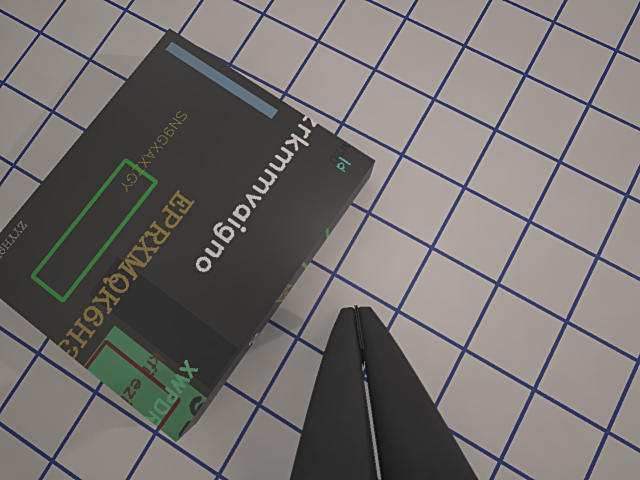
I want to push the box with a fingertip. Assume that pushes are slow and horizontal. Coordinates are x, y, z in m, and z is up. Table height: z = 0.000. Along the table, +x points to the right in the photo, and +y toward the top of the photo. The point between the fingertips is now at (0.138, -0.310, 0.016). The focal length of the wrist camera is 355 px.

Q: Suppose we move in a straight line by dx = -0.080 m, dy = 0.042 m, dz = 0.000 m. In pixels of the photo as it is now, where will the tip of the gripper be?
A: (185, 224)

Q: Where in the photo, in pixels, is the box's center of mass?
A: (183, 221)

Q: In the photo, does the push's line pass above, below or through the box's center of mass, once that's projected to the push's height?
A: Through it

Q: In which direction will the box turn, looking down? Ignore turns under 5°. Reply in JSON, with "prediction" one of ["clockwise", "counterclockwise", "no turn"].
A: {"prediction": "no turn"}

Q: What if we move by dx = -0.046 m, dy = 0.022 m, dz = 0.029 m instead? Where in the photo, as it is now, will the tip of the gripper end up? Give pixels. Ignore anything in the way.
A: (241, 258)
